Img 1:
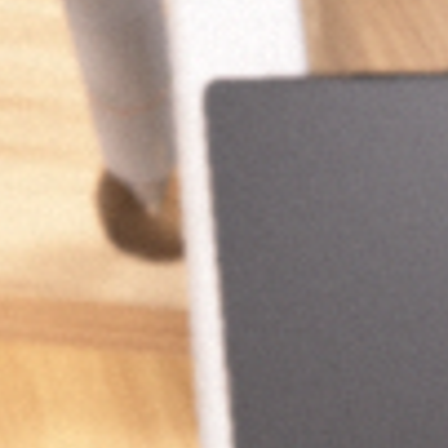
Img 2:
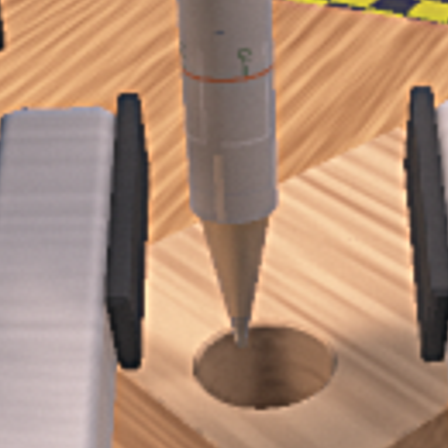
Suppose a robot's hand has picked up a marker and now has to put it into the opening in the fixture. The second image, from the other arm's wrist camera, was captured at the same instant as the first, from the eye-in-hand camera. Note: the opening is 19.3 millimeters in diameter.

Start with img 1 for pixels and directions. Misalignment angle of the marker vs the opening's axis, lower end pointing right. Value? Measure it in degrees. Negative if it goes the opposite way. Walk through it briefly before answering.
Lower end at x=155, y=210
50 mm back along its center line: x=119, y=31
If it were straight, that would be at x=144, y=58
The difference has a component of 23.2 px left
At about 8.61 px/mm, that's 23.2 / 8.61 = 2.7 mm
Its tail end leans asin(2.7 / 50) = 3° that way, so its lower end points right
So: 3
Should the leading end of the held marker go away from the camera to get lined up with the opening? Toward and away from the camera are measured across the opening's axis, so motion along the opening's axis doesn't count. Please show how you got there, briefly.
Img 1: lower end at x=155, y=210, opening at x=159, y=197
Img 2: lower end at x=241, y=345, opening at x=264, y=362
Let g be the gap along the axis, d the offset away from img 1's camera, and s the offset to the right in img 1
s ≈ -0.6 mm
In img 1 it looks -1.9 mm out along the axis: 0.34 g + 0.94 d = -1.9
In img 2 it looks 2.5 mm out along the axis: 0.79 g + 0.44 d - 0.43 s = 2.5
Solving: g = 5.0 mm, d = -3.8 mm
So: yes
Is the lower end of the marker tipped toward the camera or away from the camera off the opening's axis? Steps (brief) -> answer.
If it were straight, the marker would be seen about 19° from end-on
It's seen about 24° from end-on
Its tail end leans 24 - 19 = 5° away from the camera, so its lower end points toward the camera
So: toward
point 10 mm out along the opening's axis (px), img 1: x=157, y=172
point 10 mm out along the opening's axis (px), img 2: x=261, y=304
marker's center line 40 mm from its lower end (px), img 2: x=227, y=74
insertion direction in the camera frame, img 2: [0.04, 0.85, 0.53]
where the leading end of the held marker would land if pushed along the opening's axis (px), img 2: x=243, y=373
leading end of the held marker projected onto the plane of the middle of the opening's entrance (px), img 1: x=156, y=222
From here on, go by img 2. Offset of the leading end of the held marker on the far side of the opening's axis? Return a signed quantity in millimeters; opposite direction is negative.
-2.2
